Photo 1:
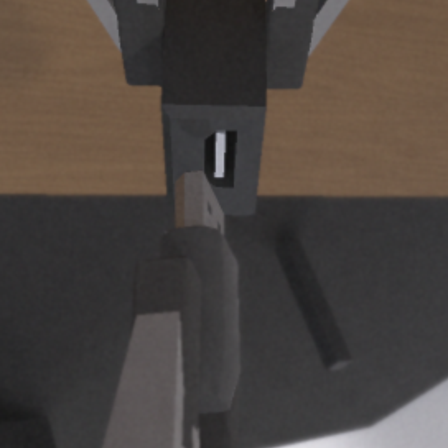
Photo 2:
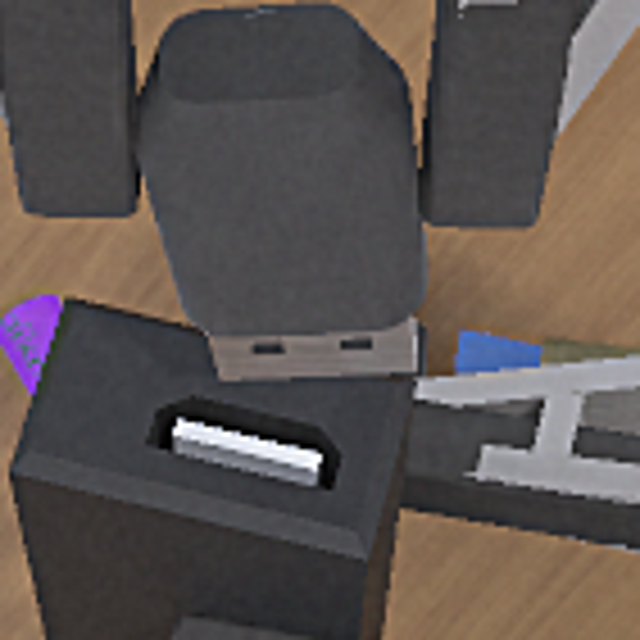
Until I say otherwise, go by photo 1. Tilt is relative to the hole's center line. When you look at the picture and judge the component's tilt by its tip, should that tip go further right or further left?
The tip should go further right.
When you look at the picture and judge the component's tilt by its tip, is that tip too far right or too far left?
The tip is too far left.
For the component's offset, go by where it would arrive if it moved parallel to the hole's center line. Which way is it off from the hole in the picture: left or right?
Left
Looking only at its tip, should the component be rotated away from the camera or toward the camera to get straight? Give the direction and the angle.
Away from the camera, 7.5°
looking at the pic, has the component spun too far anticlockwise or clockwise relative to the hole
anticlockwise
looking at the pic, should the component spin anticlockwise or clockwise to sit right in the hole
clockwise
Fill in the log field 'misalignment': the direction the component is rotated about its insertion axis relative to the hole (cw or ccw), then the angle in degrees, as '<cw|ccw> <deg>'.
ccw 13.7
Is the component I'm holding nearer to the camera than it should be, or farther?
It's nearer than it should be.
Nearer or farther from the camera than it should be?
nearer
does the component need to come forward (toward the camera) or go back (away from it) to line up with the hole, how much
back, 4.5 mm
